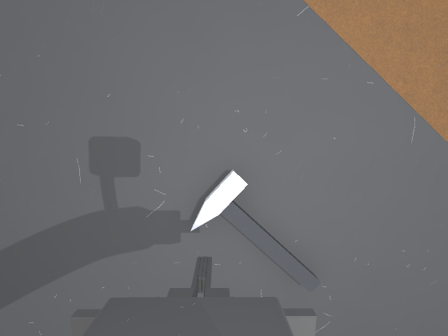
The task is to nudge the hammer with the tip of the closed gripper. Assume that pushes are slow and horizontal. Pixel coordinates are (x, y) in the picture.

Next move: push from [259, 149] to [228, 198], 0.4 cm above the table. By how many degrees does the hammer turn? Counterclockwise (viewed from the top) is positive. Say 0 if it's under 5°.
0
